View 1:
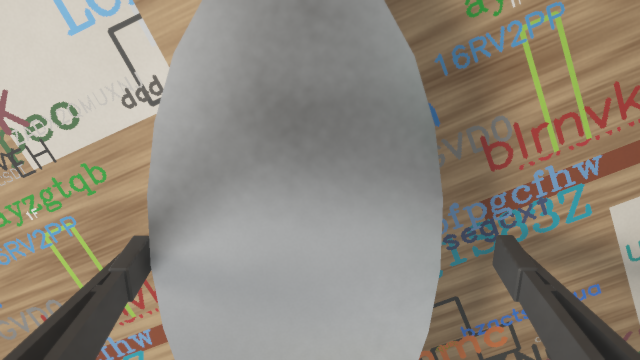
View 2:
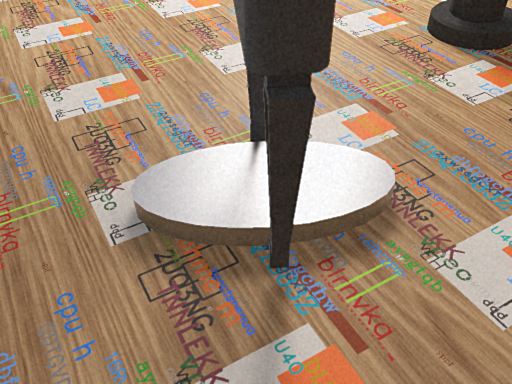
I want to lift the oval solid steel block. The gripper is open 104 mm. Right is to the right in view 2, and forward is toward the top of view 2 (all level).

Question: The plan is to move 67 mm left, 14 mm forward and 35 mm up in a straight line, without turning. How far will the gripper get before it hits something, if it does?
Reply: All the way
